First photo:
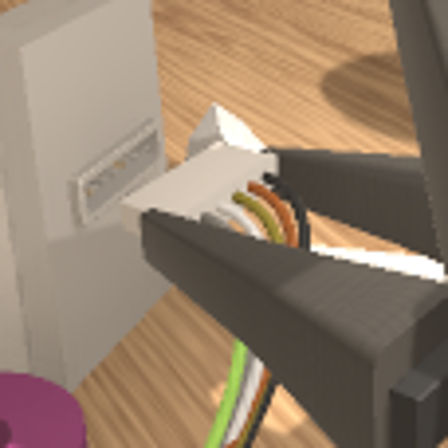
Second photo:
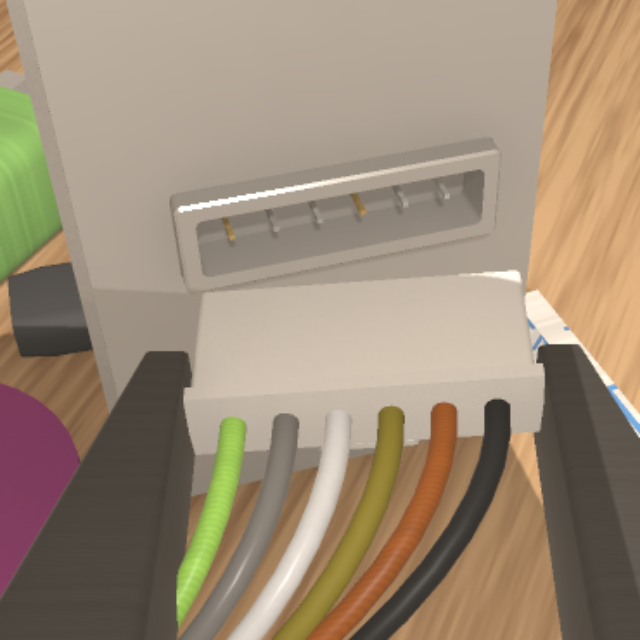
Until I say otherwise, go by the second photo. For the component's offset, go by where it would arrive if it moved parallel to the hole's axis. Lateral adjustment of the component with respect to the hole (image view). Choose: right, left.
Right
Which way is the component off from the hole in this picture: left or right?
left
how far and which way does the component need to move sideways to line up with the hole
2.7 mm right
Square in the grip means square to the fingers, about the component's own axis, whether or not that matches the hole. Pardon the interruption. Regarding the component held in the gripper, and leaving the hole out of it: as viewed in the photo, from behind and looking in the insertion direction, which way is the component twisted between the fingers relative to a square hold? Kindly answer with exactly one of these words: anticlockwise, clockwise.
anticlockwise
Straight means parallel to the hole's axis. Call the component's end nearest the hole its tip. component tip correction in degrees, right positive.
-15.8
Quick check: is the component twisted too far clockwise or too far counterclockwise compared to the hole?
counterclockwise
